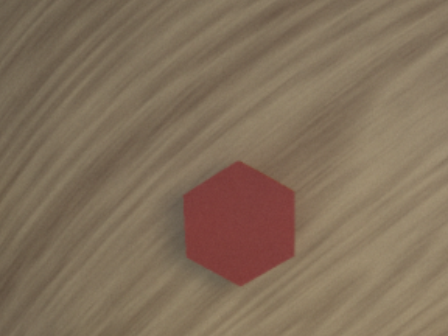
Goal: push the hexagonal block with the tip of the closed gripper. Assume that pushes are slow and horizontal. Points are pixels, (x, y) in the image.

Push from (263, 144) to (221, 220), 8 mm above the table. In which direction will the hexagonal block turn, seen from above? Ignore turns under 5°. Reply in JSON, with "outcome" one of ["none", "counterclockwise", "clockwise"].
{"outcome": "counterclockwise"}
